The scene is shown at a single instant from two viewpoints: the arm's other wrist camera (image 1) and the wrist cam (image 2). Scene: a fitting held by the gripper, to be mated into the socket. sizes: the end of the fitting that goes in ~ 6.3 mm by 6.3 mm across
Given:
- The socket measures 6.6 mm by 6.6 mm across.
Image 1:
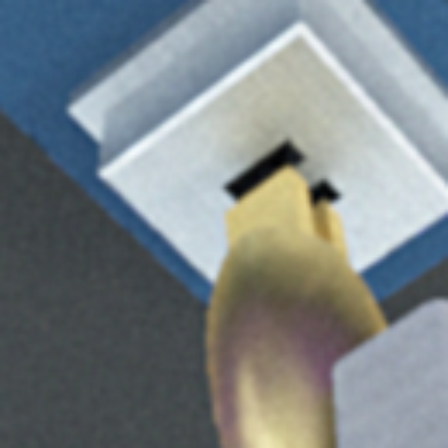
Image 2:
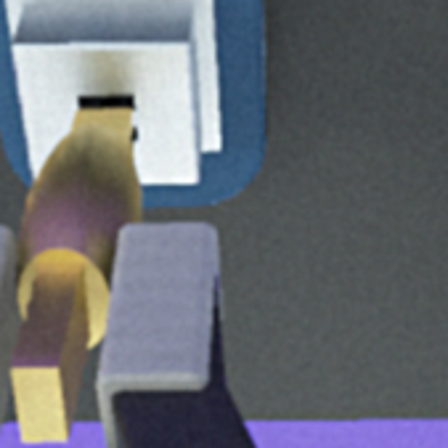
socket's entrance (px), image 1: (282, 192)
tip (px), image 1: (282, 212)
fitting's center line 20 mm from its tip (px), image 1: (311, 396)
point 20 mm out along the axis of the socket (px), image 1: (288, 352)
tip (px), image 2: (106, 132)
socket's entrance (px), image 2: (108, 118)
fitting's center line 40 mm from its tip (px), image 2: (50, 360)
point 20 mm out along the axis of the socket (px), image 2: (87, 233)
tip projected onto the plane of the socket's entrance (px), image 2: (108, 118)
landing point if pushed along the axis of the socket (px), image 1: (281, 192)
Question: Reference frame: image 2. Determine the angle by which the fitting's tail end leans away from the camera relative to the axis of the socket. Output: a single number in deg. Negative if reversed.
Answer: -6
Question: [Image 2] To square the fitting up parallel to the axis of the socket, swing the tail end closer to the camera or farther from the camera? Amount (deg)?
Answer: farther, 6°
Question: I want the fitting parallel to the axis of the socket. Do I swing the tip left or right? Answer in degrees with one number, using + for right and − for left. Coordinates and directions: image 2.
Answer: -2
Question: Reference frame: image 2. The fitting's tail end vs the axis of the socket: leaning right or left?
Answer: left
